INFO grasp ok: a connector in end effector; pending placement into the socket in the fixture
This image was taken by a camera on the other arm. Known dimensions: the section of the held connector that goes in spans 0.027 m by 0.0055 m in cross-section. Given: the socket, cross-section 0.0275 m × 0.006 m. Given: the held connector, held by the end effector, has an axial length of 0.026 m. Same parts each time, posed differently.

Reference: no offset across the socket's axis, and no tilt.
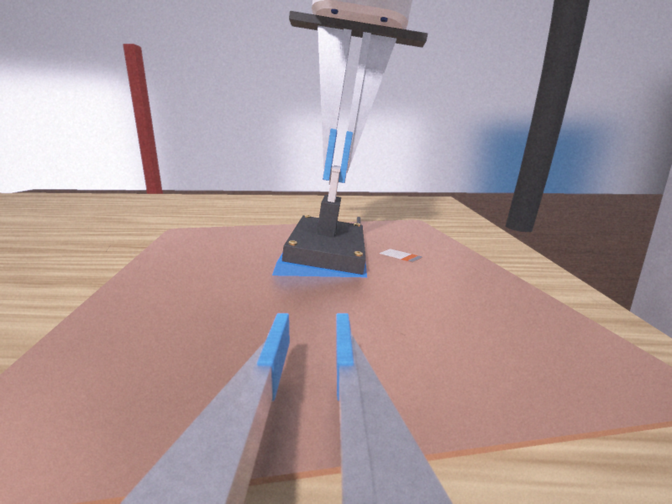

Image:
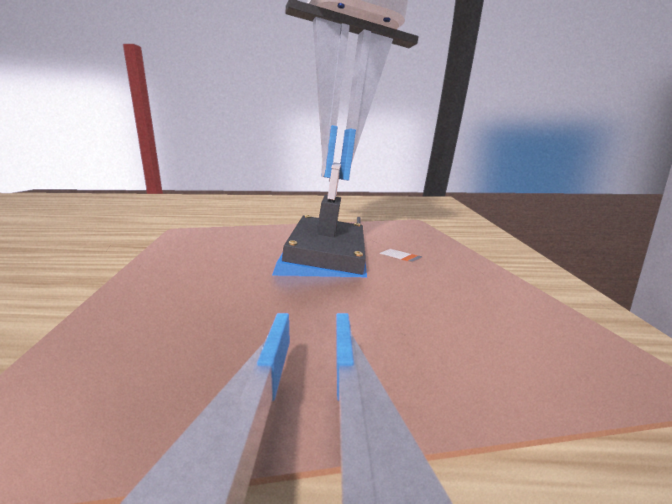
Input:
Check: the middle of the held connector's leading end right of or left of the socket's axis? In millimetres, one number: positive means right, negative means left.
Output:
-0.2
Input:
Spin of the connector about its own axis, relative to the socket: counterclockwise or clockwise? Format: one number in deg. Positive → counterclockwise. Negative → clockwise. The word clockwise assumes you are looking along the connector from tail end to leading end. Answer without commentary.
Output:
-1
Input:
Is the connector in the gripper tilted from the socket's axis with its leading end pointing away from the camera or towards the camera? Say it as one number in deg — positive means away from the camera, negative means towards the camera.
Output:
0
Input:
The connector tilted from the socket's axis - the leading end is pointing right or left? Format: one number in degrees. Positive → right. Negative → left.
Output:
0

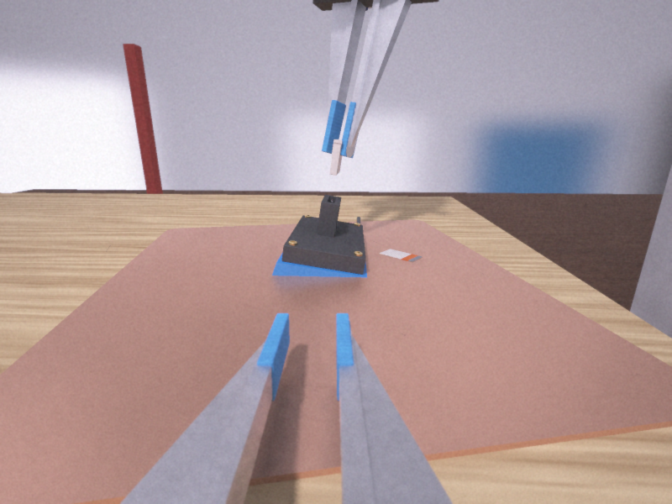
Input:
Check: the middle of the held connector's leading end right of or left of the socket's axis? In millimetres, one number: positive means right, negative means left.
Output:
-0.9
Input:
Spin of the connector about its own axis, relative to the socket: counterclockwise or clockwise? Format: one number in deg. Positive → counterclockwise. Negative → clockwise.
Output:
-3
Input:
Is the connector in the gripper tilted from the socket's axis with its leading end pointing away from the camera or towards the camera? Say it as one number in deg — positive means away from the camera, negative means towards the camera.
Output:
0
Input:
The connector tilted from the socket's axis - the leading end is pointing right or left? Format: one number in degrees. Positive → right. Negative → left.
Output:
0

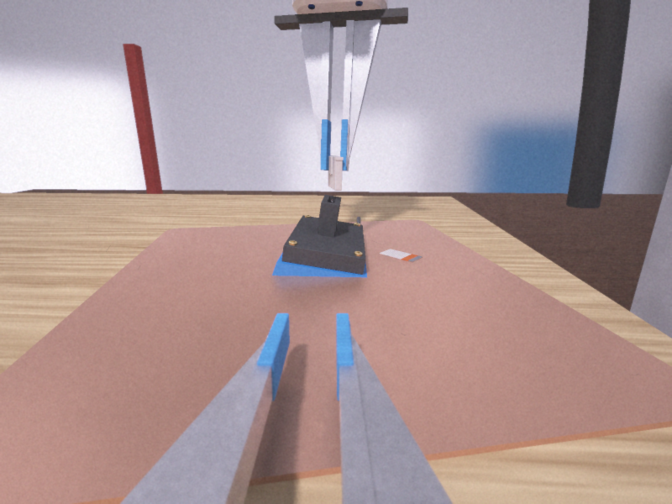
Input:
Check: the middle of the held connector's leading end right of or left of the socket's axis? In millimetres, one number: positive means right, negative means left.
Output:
0.8
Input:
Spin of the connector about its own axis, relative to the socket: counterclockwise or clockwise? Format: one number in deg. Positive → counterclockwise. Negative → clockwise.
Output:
17
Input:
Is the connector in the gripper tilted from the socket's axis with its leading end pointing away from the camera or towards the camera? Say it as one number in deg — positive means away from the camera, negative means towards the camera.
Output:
0
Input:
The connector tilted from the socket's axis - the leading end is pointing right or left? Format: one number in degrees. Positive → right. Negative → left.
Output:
8
